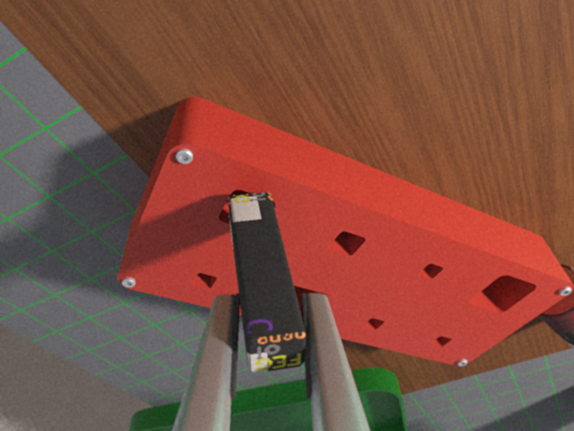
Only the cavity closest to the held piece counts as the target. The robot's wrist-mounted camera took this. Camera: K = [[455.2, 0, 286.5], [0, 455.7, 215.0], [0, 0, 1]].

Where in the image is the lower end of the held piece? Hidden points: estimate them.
x=250, y=209

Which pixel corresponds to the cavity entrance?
x=246, y=211

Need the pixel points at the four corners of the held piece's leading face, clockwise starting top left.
x=229, y=196, x=268, y=192, x=268, y=221, x=232, y=225

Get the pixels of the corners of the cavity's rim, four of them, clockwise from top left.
x=234, y=187, x=278, y=202, x=258, y=233, x=216, y=220

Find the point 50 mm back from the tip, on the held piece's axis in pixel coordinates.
x=269, y=313

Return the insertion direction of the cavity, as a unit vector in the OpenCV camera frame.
[-0.07, -0.69, 0.72]

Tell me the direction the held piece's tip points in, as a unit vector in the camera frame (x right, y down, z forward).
[-0.18, -0.64, 0.75]

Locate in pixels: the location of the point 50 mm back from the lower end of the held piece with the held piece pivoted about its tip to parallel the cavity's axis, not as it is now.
x=251, y=320

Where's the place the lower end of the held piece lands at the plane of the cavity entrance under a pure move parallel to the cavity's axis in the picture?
x=250, y=202

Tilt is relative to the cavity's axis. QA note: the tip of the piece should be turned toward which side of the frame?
Right

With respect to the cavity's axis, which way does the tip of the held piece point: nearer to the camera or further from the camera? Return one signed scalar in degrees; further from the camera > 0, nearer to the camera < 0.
3

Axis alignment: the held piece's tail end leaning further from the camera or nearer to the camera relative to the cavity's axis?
Nearer

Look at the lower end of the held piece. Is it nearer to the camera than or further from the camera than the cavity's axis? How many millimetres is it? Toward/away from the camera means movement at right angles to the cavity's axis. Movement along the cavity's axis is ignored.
Nearer, 5 mm

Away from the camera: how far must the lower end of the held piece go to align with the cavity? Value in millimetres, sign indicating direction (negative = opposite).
5

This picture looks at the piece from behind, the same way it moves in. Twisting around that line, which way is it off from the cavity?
Counterclockwise.

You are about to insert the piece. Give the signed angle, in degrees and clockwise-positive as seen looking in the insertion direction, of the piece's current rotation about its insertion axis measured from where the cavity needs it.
-26°

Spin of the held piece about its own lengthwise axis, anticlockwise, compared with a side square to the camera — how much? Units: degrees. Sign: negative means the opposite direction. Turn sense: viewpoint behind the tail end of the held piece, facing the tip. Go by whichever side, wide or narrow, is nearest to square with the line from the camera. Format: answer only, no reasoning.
-6
